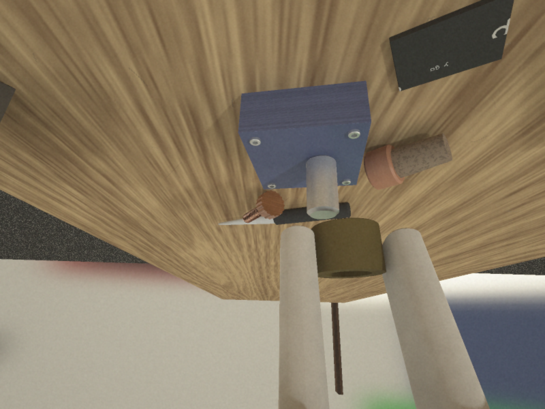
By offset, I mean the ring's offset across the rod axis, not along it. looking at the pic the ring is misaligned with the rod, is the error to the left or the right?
to the right

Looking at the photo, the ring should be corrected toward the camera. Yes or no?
No

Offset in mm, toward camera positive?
4.3 mm

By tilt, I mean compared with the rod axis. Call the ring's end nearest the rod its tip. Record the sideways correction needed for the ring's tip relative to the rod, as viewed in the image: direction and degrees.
Right, 2°

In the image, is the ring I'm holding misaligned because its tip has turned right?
No
